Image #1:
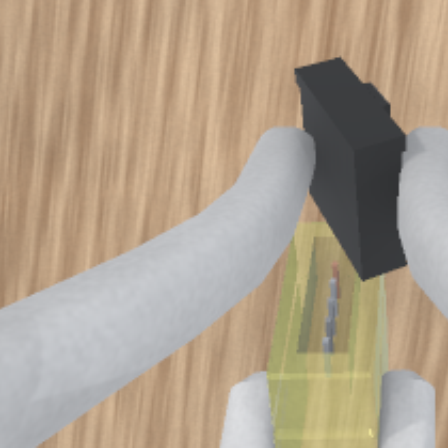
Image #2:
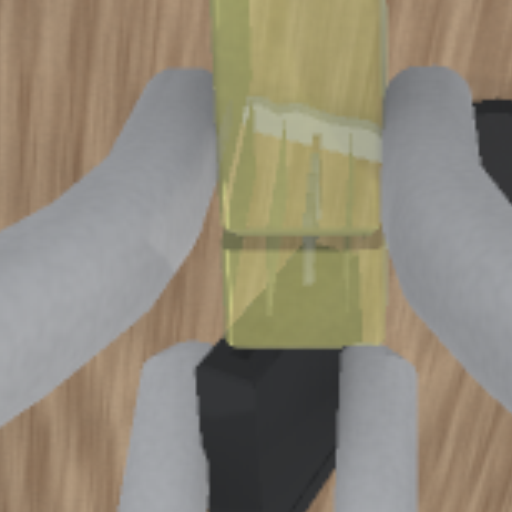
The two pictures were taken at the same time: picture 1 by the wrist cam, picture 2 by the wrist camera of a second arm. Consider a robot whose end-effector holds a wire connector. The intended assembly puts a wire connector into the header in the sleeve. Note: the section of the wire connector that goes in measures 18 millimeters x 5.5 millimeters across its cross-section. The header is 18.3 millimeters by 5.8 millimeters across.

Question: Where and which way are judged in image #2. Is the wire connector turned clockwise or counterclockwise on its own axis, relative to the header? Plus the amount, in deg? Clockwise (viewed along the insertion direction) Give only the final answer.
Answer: 25.8° counterclockwise
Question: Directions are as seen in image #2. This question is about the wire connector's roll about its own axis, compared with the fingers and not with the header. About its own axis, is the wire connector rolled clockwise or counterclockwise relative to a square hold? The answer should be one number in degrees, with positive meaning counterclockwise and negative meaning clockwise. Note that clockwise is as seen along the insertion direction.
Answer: 25.7
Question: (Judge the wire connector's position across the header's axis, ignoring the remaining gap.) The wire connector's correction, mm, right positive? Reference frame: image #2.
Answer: 2.9 mm
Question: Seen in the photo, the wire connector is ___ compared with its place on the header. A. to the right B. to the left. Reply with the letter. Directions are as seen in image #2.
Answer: B
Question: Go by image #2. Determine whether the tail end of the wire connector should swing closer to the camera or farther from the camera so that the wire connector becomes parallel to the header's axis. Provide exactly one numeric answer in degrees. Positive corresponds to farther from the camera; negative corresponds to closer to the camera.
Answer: -3.5
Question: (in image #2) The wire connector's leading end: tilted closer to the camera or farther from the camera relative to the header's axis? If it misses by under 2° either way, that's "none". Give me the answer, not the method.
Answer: Closer
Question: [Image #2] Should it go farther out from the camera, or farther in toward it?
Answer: Farther in toward the camera, 3.2 mm.
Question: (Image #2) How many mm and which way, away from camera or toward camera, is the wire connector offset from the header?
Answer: 3.2 mm away from the camera.
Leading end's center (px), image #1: (355, 229)
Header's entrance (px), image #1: (329, 290)
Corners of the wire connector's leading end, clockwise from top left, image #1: (309, 194), (349, 182), (407, 267), (362, 283)
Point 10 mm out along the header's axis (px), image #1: (325, 226)
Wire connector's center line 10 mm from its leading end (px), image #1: (350, 159)
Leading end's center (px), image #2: (280, 306)
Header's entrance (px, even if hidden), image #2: (314, 254)
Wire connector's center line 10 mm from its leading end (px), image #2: (287, 403)
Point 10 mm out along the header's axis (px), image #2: (317, 361)
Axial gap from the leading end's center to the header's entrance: 6.8 mm
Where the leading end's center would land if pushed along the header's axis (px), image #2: (278, 234)
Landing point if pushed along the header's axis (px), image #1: (357, 271)
